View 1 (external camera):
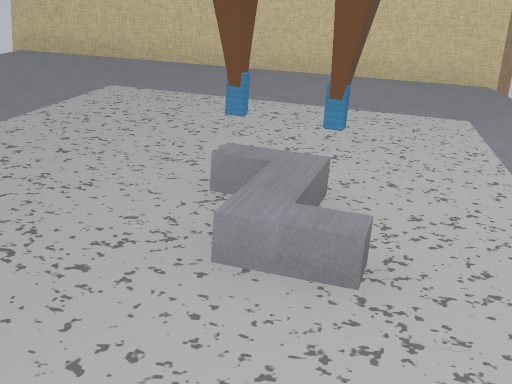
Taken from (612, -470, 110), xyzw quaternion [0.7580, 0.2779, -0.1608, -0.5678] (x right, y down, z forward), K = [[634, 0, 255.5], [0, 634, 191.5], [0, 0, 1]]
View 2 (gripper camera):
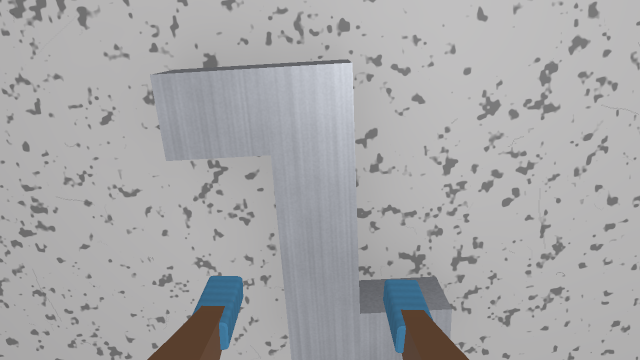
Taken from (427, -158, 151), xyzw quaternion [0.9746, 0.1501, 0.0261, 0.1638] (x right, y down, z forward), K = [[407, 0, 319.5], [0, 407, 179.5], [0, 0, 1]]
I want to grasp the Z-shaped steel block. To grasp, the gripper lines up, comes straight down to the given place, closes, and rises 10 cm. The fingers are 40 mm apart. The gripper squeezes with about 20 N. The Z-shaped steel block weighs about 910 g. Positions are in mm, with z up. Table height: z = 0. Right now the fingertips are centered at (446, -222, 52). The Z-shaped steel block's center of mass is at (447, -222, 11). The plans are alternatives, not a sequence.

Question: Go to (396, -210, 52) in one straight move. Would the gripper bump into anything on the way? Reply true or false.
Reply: false

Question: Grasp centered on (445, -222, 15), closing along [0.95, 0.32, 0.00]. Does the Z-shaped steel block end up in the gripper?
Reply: Yes

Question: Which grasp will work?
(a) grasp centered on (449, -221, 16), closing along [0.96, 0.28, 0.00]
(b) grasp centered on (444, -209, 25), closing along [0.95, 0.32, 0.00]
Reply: (a)

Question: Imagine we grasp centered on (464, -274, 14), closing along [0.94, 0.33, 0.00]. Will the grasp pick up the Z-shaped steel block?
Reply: No

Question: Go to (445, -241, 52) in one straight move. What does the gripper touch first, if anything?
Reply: Nothing

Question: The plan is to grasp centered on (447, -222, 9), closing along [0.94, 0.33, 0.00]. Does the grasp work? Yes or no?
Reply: Yes

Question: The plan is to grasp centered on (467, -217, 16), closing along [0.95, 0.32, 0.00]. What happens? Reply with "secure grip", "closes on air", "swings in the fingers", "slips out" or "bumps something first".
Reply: bumps something first

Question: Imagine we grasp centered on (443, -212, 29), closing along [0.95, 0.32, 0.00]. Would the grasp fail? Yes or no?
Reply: Yes
